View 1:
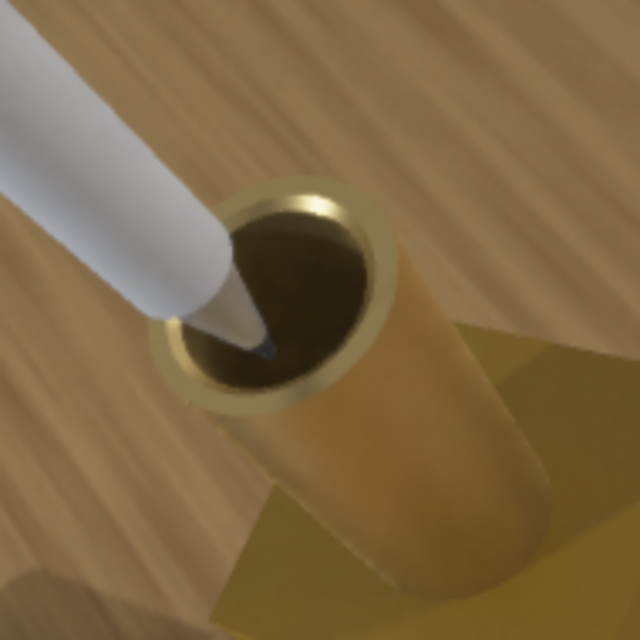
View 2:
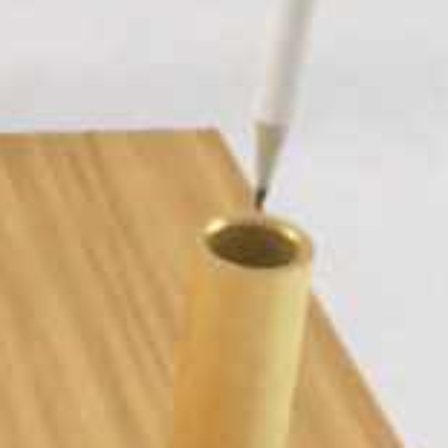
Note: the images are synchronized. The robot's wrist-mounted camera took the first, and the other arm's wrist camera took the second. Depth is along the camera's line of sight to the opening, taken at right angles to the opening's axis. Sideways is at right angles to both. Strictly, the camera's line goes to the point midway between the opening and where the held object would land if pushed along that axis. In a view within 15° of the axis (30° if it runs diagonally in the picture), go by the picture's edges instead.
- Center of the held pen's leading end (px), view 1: [272, 354]
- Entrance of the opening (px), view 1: [266, 295]
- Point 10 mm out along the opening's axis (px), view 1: [222, 243]
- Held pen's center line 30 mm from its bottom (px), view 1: [98, 190]
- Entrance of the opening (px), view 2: [253, 242]
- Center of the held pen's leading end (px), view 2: [258, 209]
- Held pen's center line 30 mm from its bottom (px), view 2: [288, 46]
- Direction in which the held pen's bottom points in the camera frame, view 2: [-0.14, 0.89, 0.44]
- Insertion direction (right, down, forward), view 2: [-0.10, 0.89, 0.44]
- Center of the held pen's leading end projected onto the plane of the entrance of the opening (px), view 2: [256, 222]
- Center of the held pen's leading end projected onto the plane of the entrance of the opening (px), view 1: [283, 366]

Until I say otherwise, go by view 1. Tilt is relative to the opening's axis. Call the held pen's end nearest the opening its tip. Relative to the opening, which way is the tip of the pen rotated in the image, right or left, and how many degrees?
Right, 2.0 degrees

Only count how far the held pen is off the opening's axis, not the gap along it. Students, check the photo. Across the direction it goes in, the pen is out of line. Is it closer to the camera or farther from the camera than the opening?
Closer

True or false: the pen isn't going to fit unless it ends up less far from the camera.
False
